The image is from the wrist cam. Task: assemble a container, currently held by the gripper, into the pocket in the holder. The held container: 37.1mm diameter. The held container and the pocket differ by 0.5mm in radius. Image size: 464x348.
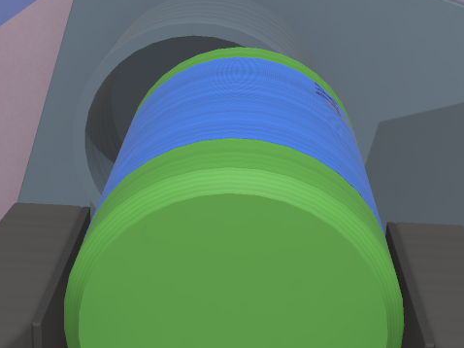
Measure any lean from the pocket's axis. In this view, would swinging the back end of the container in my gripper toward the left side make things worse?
No
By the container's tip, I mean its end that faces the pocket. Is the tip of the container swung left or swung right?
It's swung left.
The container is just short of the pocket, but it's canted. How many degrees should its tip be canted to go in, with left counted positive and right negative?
-2°
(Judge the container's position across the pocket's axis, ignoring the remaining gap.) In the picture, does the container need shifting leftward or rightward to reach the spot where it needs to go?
It needs shifting leftward.
